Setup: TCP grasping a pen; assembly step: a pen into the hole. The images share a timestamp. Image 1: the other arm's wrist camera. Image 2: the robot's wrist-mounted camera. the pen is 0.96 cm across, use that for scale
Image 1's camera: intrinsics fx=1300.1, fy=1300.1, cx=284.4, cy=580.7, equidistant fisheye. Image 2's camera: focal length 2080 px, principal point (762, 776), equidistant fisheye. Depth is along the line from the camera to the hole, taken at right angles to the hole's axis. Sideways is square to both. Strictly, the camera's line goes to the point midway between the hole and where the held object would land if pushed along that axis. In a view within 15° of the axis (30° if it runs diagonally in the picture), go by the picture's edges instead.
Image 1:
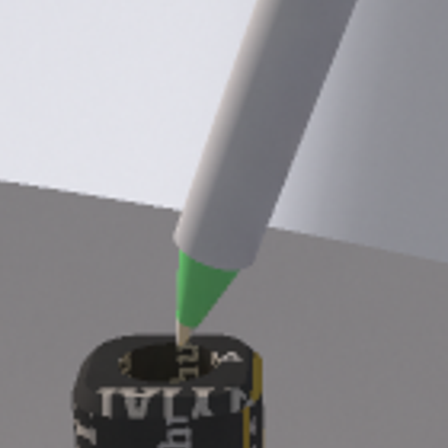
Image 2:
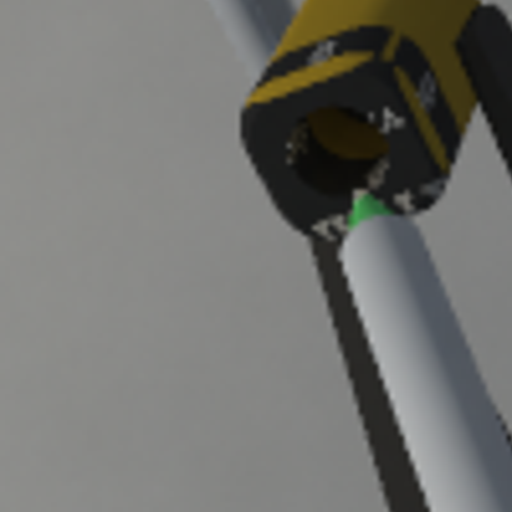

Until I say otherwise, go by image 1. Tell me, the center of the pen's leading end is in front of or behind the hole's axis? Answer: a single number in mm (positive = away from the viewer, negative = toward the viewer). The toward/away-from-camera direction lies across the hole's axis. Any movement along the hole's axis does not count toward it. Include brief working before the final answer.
Image 1: leading end at (179, 343), hole at (168, 362)
Image 2: leading end at (359, 191), hole at (338, 152)
Let g be the gap along the axis, d the offset away from image 1's camera, and s the offset to the right in image 1
s ≈ 1.5 mm
In image 1 it looks 2.1 mm out along the axis: 0.92 g + 0.39 d = 2.1
In image 2 it looks 4.3 mm across the axis (right is positive): -0.8 d + 0.6 s = 4.3
Solving: g = 4.1 mm, d = -4.2 mm
Answer: -4.2

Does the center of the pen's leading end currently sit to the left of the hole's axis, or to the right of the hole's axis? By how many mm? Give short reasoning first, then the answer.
Leading end at (179, 343), hole at (168, 362)
Gap along the axis ≈ 4.1 mm
Pushed straight in, it lands at (181, 375)
Its miss has a component of 12.0 px to the right
Scale that way ≈ 8.22 px/mm
Offset = 12.0 / 8.22 = 1.5 mm
Answer: Right, 1.5 mm

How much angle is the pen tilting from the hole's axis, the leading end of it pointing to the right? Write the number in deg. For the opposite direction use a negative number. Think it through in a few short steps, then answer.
Leading end at (179, 343)
30 mm back along its center line: (259, 124)
If it were straight, that would be at (171, 96)
The difference has a component of 85.1 px to the right
At about 9.24 px/mm, that's 85.1 / 9.24 = 9.2 mm
Its tail end leans asin(9.2 / 30) = 18° that way, so its leading end points to the left
Answer: -18

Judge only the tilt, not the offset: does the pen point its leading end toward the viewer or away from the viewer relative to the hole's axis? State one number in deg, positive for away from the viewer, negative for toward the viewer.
13
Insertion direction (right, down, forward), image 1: [0.00, 0.84, 0.54]
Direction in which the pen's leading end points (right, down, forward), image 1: [-0.33, 0.68, 0.66]
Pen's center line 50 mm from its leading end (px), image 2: (453, 432)
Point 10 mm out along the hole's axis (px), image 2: (320, 190)
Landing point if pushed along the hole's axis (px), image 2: (366, 175)
